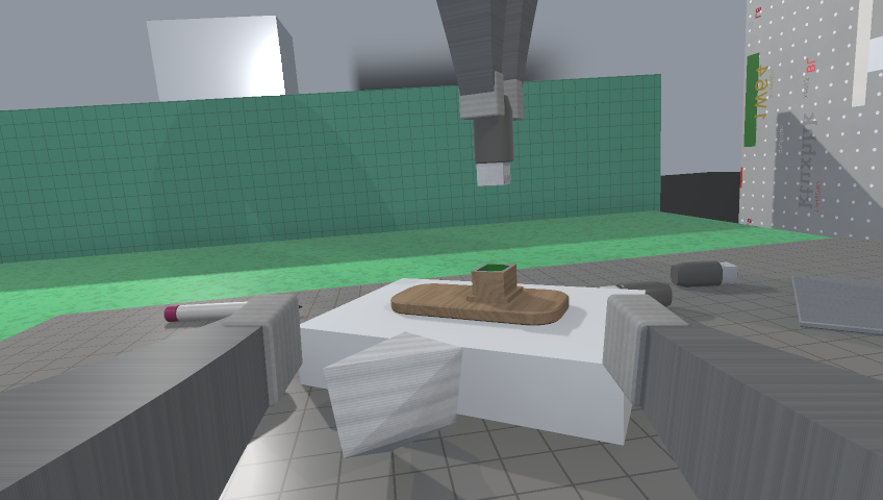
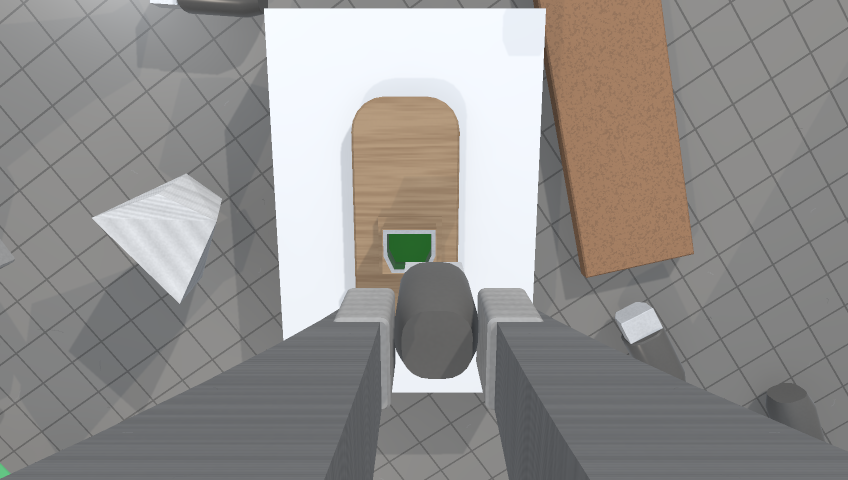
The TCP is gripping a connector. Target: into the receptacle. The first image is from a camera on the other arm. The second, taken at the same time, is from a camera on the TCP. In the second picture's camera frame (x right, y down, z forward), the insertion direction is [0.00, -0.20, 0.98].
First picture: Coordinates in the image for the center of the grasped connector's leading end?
(495, 184)
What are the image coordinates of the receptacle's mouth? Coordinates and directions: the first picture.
(494, 267)
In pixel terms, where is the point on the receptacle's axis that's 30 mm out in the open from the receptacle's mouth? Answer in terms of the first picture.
(490, 197)
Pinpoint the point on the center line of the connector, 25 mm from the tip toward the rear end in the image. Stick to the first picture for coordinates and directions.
(492, 124)
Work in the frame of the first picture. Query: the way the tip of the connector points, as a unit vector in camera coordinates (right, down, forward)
[0.06, 0.98, 0.18]
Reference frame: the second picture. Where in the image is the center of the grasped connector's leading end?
(433, 283)
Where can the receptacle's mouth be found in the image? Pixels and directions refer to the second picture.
(409, 251)
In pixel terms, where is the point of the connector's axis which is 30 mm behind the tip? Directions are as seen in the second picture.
(436, 331)
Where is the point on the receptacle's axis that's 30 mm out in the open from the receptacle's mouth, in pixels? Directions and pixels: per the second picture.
(406, 278)
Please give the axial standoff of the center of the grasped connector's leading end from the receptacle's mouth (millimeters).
35 mm
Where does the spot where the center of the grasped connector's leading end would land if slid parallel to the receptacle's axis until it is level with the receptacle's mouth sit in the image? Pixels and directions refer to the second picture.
(430, 251)
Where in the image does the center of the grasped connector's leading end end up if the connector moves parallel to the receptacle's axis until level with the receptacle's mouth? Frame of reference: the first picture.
(499, 264)
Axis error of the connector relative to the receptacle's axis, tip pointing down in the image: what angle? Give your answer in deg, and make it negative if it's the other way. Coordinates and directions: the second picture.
-0.8
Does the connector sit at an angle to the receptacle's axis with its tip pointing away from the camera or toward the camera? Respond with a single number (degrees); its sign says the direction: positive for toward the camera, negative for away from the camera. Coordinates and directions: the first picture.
-0.5
